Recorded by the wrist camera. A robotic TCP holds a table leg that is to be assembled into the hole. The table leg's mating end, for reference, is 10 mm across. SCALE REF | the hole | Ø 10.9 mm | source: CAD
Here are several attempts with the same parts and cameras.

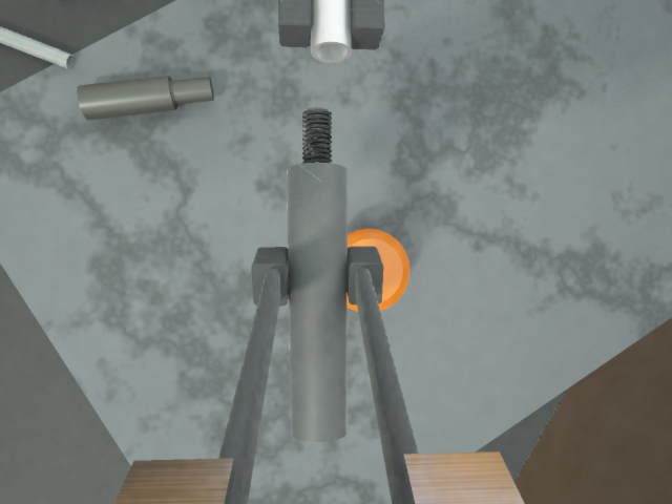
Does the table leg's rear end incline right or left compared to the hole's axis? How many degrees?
left, 0.1°
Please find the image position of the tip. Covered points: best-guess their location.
(316, 112)
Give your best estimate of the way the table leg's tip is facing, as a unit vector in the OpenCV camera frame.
[-0.01, -1.00, 0.08]

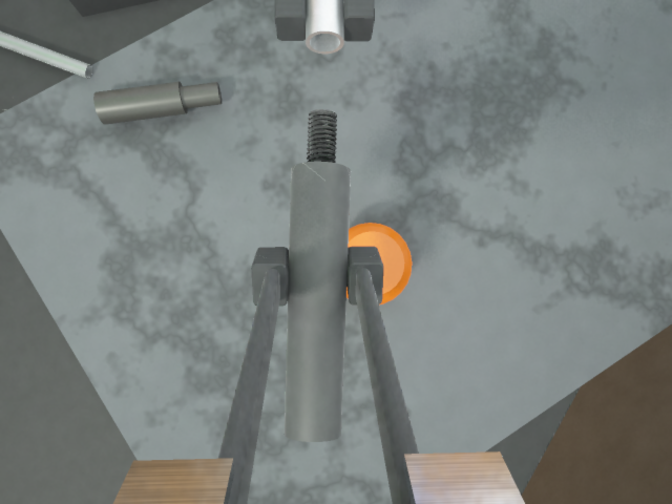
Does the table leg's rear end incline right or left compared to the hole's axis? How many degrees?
left, 2.2°
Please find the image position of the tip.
(322, 114)
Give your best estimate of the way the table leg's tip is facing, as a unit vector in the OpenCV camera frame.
[0.03, -0.99, 0.13]

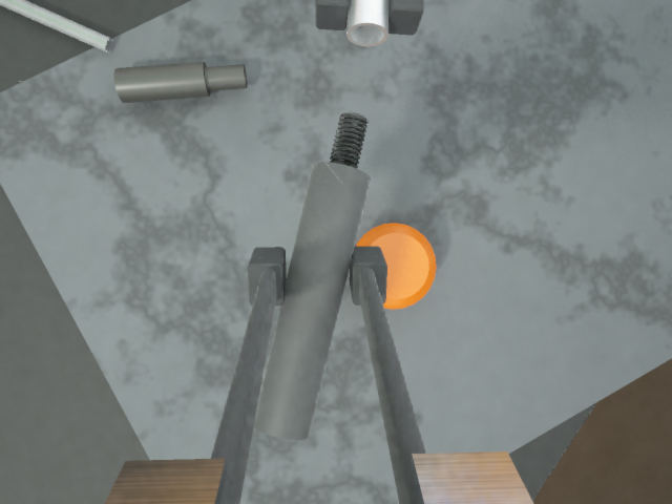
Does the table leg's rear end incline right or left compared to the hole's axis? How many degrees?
left, 10.3°
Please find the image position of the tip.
(354, 118)
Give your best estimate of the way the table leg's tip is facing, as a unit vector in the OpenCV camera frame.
[0.22, -0.97, 0.12]

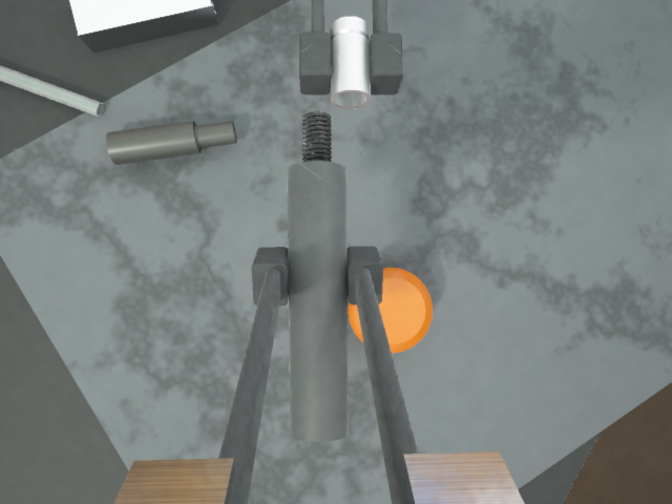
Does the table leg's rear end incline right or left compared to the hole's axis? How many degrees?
0.0°
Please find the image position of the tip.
(316, 116)
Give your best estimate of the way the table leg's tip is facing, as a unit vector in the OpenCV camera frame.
[-0.01, -0.99, 0.16]

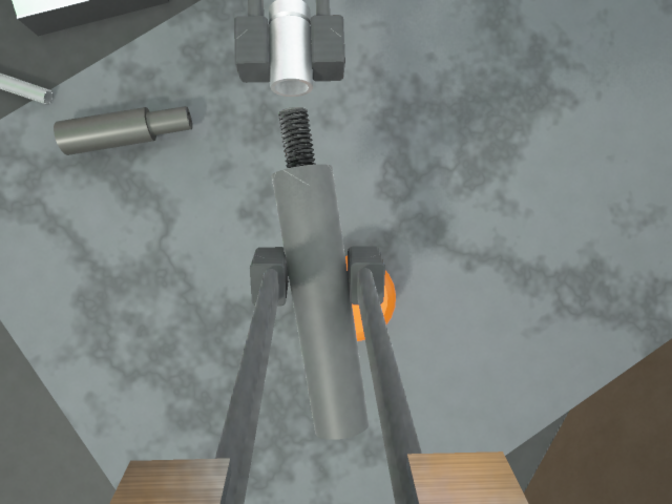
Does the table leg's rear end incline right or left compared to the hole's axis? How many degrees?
right, 7.1°
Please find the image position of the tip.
(292, 111)
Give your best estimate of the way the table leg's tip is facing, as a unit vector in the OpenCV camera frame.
[-0.15, -0.99, -0.01]

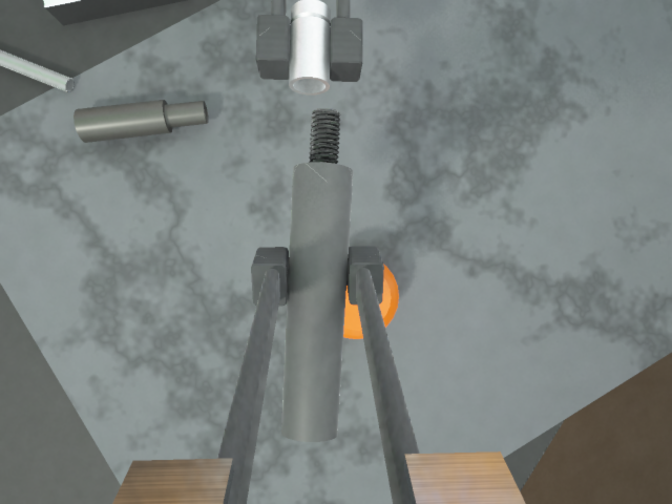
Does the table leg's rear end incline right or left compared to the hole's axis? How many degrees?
left, 1.9°
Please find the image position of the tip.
(326, 113)
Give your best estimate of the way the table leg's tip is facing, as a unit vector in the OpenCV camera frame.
[0.05, -0.99, 0.09]

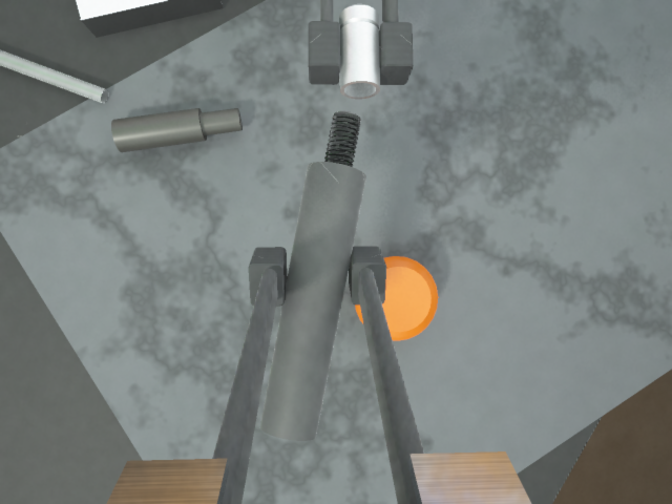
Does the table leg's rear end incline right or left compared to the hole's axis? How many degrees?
left, 11.0°
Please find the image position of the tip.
(347, 116)
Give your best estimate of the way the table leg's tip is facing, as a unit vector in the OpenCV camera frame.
[0.18, -0.98, 0.12]

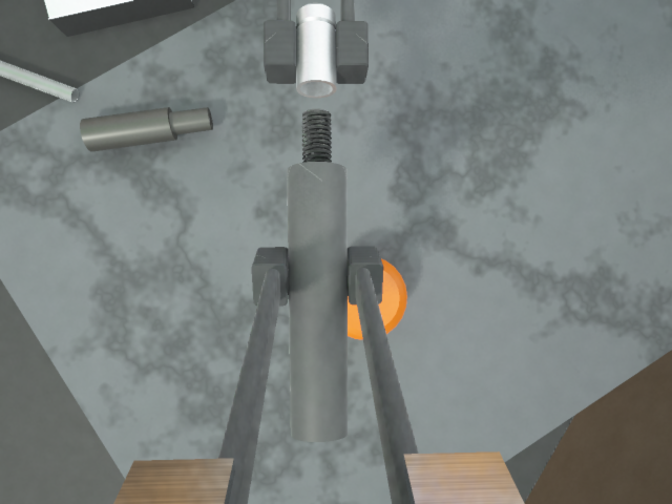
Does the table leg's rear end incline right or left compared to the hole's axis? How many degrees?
0.0°
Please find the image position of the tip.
(316, 114)
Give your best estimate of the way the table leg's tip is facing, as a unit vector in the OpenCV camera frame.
[-0.01, -0.99, 0.12]
